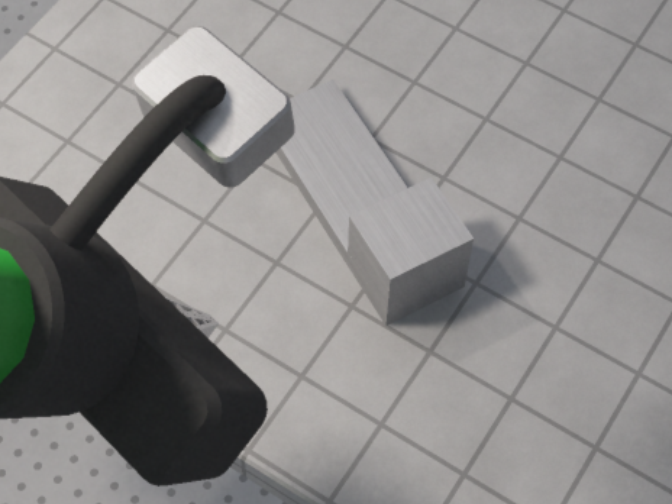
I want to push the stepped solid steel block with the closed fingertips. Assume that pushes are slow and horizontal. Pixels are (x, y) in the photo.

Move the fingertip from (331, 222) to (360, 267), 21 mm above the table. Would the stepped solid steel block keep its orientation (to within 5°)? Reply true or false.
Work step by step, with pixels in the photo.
In the photo, it goes mostly down.
The center of mass is at (379, 217).
The push's line passes left of the center of mass.
Pushing down, left of the center of mass, turns it counterclockwise.
Answer: false
